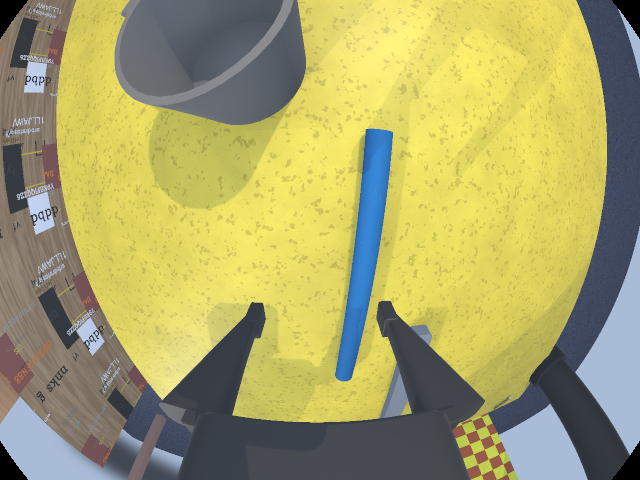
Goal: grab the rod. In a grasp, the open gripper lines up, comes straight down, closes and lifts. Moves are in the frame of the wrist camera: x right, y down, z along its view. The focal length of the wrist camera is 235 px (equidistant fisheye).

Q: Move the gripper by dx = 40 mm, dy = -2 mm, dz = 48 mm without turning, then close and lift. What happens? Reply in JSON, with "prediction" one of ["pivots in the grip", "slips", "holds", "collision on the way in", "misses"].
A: {"prediction": "holds"}

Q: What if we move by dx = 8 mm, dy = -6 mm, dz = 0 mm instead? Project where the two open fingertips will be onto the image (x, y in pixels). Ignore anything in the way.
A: (278, 301) and (391, 299)
